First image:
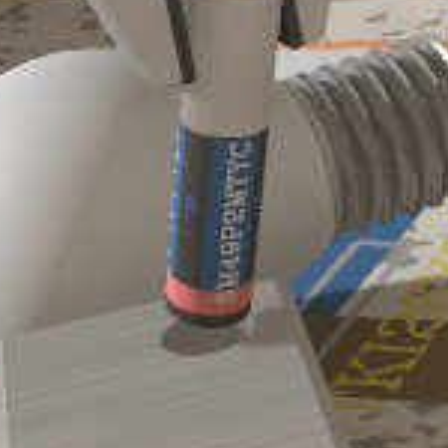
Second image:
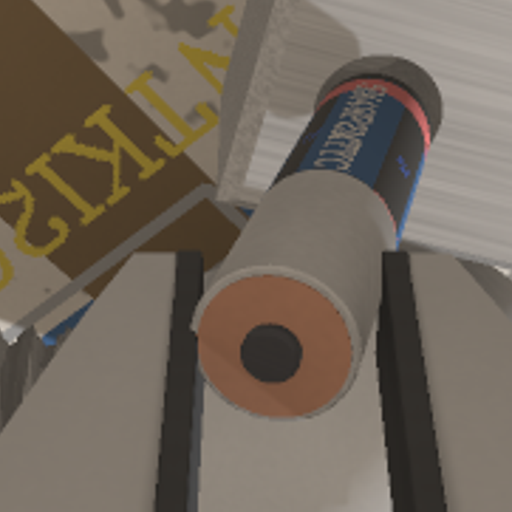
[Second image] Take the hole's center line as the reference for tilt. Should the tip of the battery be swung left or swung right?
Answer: It should be swung left.
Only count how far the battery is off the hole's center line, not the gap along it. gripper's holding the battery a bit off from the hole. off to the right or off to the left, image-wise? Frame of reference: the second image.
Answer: to the left
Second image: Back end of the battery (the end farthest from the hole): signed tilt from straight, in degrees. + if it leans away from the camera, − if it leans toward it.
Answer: -13°
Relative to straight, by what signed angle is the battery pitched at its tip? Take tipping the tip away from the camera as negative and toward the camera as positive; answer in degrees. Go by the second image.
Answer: -13°
